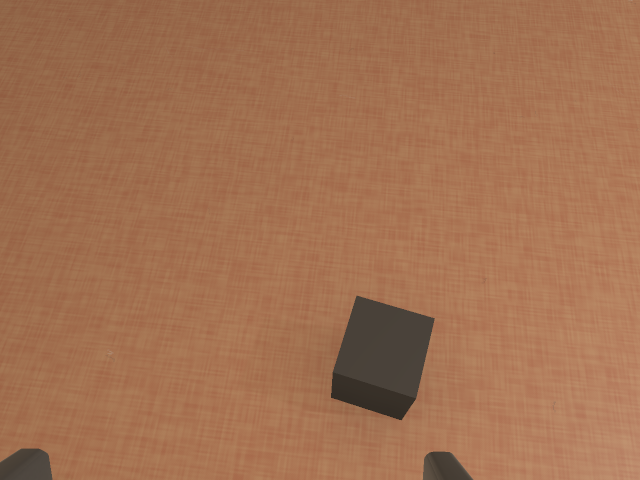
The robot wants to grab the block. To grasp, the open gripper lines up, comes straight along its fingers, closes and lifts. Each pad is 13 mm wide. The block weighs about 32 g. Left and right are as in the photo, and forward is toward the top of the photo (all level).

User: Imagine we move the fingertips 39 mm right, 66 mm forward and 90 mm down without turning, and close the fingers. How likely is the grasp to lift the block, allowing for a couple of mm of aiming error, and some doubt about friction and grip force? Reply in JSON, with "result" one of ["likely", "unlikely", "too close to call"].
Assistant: {"result": "likely"}

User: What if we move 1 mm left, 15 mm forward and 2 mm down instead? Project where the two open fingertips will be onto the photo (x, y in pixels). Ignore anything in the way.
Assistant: (64, 401) and (408, 404)
